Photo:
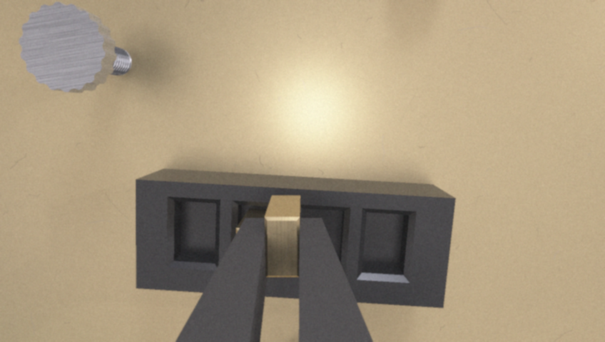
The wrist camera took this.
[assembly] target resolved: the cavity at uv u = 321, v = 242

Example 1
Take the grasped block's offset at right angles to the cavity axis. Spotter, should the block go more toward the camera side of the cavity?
No

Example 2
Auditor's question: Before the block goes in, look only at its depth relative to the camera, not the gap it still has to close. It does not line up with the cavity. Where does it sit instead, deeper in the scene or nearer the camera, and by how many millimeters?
Nearer the camera, 10.3 mm

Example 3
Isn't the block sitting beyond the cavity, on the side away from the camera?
No

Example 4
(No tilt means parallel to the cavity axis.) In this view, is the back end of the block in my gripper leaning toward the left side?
No

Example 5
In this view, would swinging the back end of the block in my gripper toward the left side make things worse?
No

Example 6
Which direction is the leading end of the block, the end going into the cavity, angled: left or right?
left

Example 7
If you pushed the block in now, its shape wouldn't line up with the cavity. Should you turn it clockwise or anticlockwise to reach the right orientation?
Turn it clockwise.

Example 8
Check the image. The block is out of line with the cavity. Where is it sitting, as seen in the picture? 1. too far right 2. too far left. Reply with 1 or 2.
2
